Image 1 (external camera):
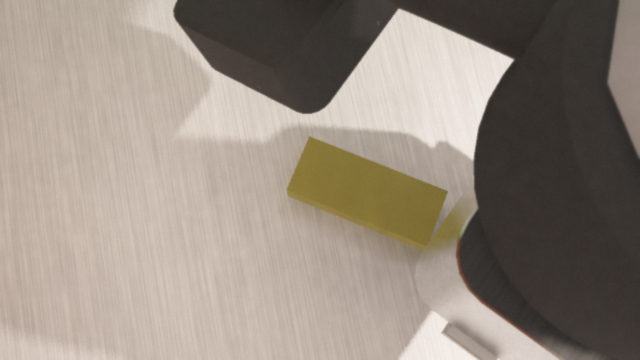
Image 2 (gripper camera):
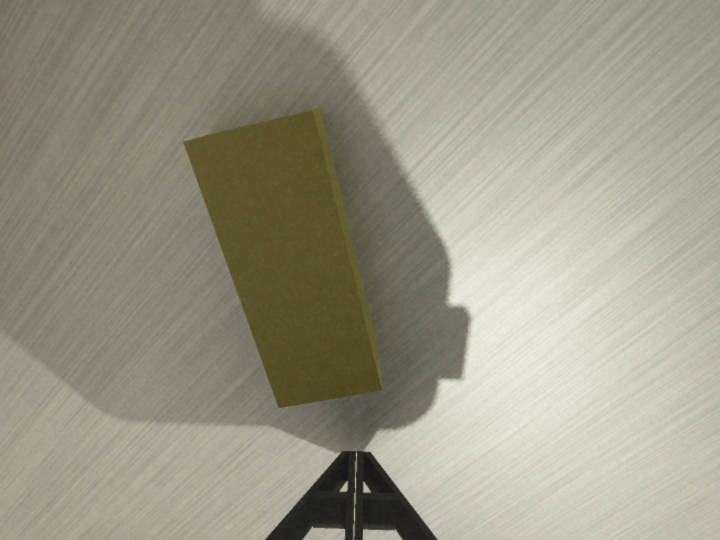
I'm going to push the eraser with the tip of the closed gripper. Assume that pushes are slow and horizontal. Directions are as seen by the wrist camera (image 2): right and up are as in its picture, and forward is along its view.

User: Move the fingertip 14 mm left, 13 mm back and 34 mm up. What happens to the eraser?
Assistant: It slides, and turns clockwise by about 15° (seen from above).
